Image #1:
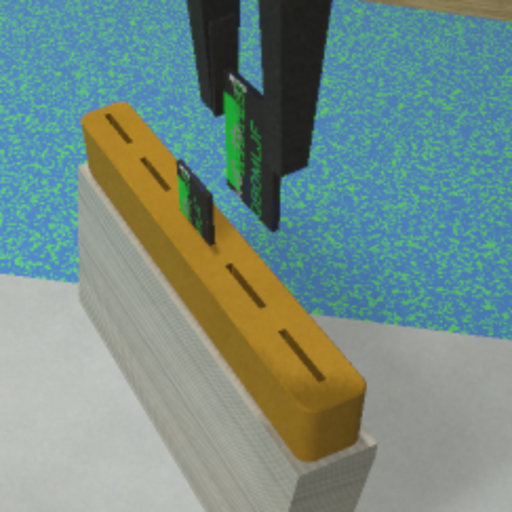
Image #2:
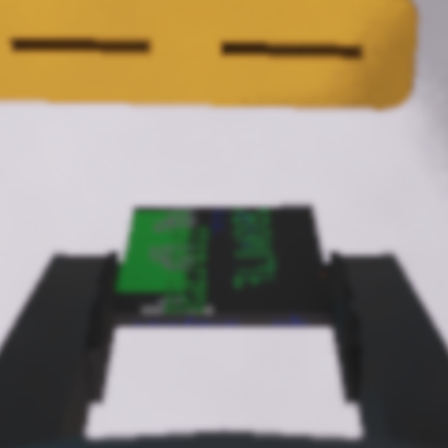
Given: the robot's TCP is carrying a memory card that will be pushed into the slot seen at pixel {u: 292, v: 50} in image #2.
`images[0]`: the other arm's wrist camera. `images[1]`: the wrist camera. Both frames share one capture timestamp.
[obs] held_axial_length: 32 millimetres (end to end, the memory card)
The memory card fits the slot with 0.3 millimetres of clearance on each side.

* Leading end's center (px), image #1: [252, 207]
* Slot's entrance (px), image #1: [301, 354]
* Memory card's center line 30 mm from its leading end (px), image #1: [252, 97]
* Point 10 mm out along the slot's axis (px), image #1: [303, 330]
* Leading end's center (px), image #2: [223, 211]
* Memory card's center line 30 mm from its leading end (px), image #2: [224, 312]
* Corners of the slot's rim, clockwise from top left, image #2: [220, 40], [364, 44], [363, 59], [220, 55]
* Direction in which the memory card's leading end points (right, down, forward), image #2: [0.00, -0.29, 0.96]
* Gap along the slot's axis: 49 mm
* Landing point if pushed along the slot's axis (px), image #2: [223, 106]
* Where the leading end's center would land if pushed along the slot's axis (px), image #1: [252, 343]
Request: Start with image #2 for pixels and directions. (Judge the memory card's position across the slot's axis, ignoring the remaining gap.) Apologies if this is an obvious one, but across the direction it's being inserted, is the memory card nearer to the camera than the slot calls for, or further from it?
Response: further
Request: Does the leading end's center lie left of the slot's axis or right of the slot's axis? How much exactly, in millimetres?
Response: Left, 13 mm
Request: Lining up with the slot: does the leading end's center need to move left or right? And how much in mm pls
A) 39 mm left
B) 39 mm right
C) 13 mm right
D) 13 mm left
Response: C
